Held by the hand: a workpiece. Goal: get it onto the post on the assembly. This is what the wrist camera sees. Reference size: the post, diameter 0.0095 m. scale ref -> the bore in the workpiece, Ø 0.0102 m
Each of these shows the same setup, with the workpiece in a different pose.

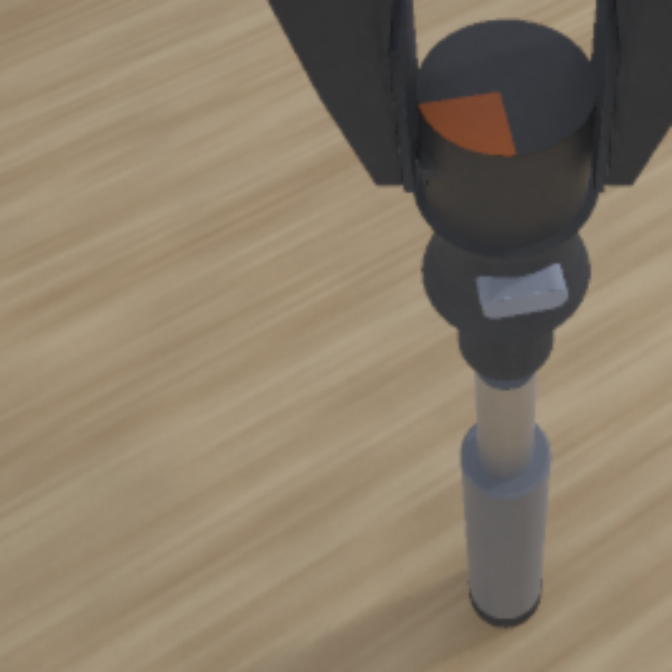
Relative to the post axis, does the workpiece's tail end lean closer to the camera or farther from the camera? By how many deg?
0 deg
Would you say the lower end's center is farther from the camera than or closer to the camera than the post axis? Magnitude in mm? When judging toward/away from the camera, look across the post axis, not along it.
0.0 mm
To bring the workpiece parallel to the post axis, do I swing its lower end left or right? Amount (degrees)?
0 deg
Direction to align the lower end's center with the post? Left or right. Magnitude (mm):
0.0 mm
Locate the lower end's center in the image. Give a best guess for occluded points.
[505, 338]
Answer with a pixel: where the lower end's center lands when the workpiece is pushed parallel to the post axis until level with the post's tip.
[505, 360]
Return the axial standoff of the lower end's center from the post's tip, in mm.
6.8

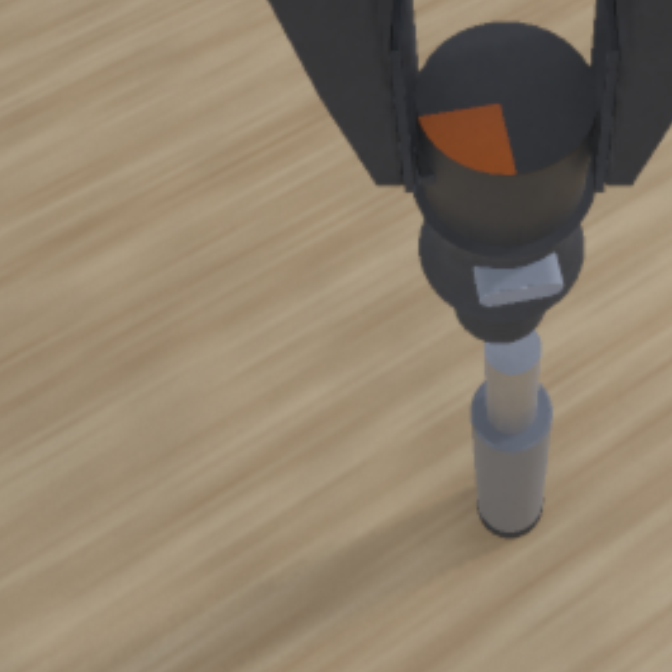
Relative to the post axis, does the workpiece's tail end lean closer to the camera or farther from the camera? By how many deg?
0 deg
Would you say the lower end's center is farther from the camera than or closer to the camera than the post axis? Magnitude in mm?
1.1 mm closer
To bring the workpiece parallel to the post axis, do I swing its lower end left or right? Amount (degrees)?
1 deg right
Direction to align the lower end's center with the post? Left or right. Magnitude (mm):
2.0 mm right
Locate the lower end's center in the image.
[499, 300]
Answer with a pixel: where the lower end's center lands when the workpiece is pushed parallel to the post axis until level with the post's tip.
[500, 353]
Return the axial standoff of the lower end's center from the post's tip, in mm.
22.0

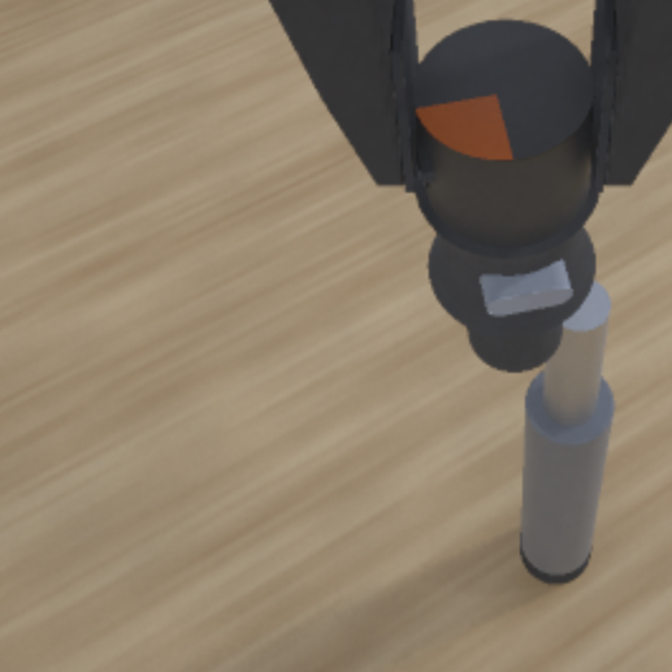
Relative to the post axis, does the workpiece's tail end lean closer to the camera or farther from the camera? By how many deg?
2 deg closer
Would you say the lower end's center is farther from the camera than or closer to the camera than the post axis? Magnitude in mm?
7.7 mm closer
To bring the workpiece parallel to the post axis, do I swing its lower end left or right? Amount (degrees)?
2 deg left
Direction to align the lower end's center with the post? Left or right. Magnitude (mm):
9.3 mm right
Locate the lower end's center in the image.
[515, 329]
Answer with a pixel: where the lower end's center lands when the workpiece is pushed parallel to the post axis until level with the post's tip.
[514, 344]
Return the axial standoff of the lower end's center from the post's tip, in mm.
4.5

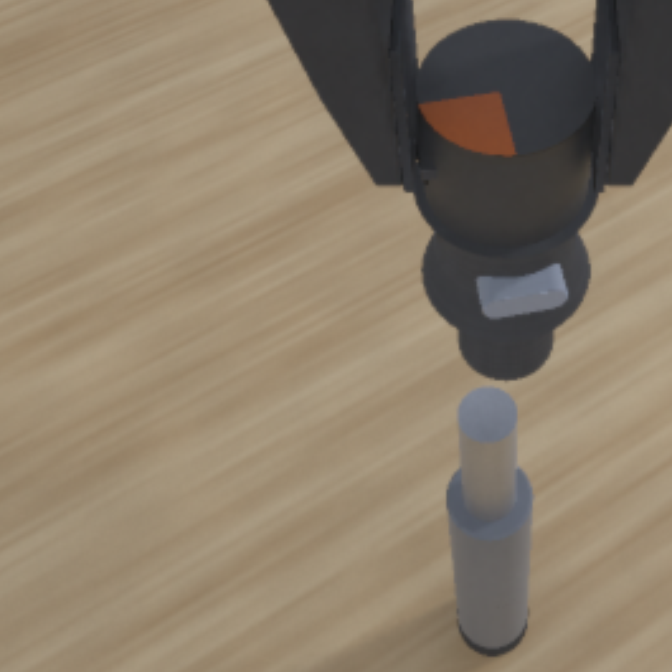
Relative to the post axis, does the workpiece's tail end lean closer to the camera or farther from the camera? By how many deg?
0 deg
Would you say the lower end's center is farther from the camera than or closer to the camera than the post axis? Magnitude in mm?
2.4 mm farther
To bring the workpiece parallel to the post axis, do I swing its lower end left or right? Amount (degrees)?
0 deg
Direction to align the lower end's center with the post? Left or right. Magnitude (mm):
2.9 mm left
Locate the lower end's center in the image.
[505, 338]
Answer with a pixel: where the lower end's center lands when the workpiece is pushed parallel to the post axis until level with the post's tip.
[505, 399]
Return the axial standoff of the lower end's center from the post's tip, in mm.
19.7
